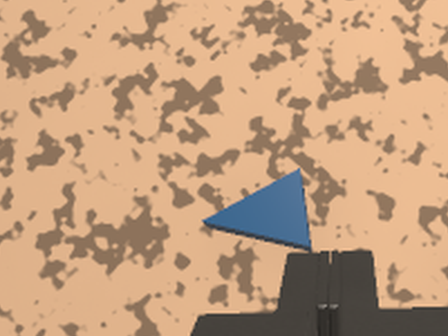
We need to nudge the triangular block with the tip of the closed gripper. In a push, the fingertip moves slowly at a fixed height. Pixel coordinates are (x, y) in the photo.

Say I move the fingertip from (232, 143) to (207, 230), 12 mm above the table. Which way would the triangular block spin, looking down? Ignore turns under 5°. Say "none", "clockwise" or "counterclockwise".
counterclockwise
